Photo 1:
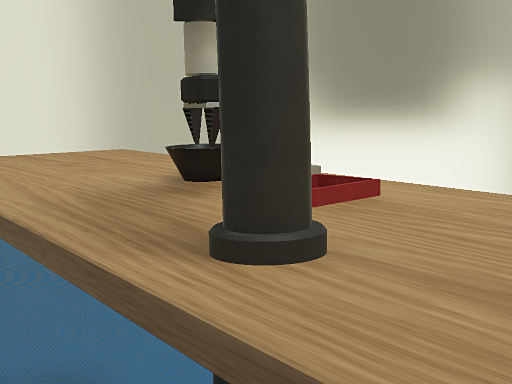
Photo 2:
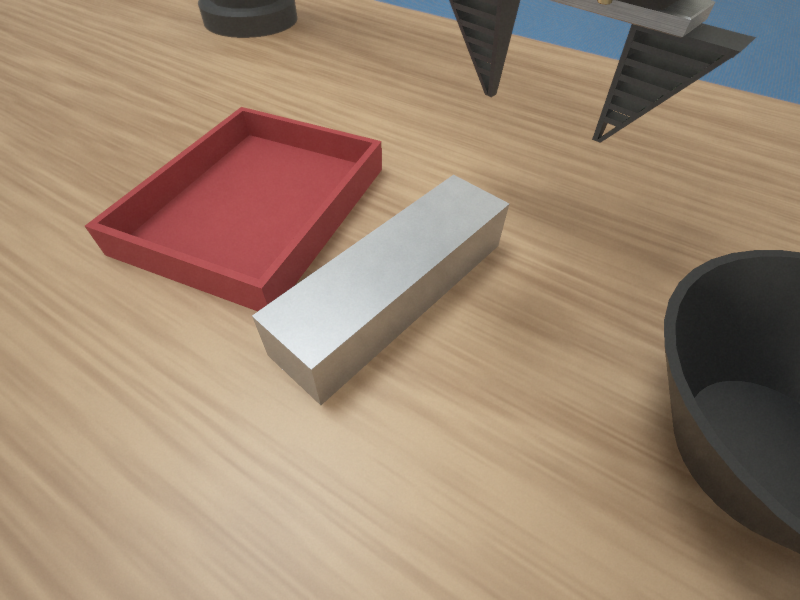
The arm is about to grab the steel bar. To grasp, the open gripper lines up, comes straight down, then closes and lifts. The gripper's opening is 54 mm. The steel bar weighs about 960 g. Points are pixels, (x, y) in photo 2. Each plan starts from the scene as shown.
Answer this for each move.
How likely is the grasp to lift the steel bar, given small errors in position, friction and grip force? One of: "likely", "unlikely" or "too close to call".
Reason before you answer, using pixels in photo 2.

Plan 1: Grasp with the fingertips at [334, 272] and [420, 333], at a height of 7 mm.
Way in: clear.
The fingers overlap it by 22 mm from their tips.
Width at the pads: 34 mm
Once gripped, the pads press on it head-on.
Weight: about 960 g
Center of mass: [395, 275], 14 mm horizontally from the middle of where it's gripped
The pads can hold that.
Answer: likely

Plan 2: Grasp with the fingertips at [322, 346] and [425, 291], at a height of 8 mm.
Way in: a finger hits the steel bar at [425, 258].
Answer: unlikely

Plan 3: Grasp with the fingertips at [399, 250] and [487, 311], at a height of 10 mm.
Way in: a finger hits the steel bar at [396, 224].
Answer: unlikely

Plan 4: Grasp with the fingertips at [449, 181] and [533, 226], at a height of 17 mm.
Way in: clear.
Between the pads: nothing. They close 5 mm to the side of it.
Answer: unlikely
